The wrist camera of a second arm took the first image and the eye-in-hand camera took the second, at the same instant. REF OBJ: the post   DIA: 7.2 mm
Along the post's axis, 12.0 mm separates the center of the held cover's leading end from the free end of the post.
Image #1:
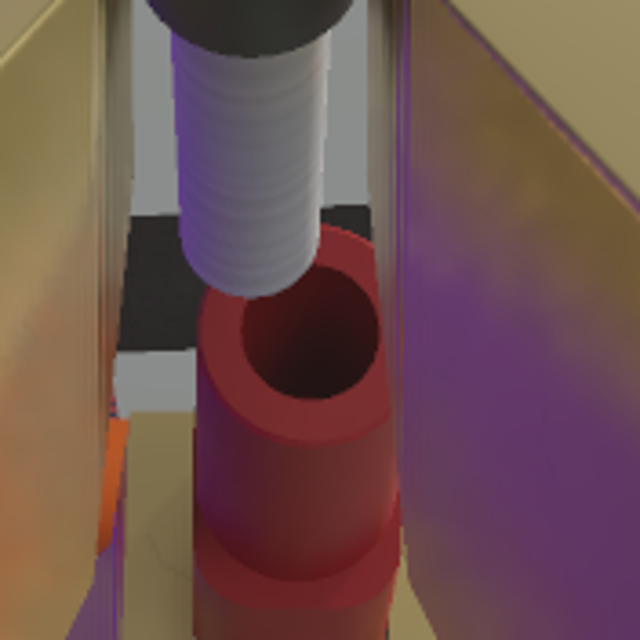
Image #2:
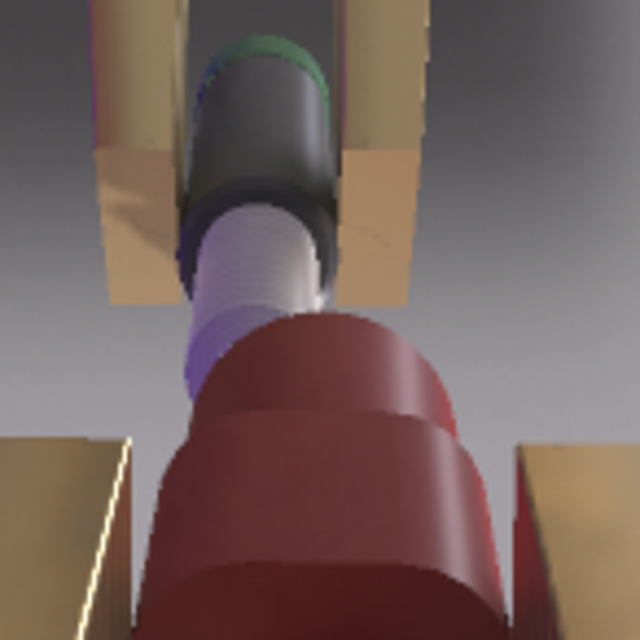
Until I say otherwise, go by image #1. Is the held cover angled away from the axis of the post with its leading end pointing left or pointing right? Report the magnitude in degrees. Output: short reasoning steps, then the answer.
Leading end at (310, 330)
50 mm back along its center line: (285, 599)
If it were straight, that would be at (296, 600)
The difference has a component of 11.6 px left
At about 13.99 px/mm, that's 11.6 / 13.99 = 0.8 mm
Its tail end leans asin(0.8 / 50) = 1° that way, so its leading end points right
Final answer: right, 1 degree

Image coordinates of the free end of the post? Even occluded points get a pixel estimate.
(249, 240)

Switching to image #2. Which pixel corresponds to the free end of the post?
(253, 379)

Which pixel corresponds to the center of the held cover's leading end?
(322, 441)

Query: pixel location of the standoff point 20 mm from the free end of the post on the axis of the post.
(250, 490)

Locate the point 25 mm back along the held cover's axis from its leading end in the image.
(321, 613)

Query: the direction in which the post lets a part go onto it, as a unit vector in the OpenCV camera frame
[0.00, -0.20, 0.98]

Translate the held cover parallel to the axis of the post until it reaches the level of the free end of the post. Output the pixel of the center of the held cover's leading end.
(319, 378)

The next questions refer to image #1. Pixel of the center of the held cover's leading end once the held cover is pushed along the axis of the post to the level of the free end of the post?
(314, 242)
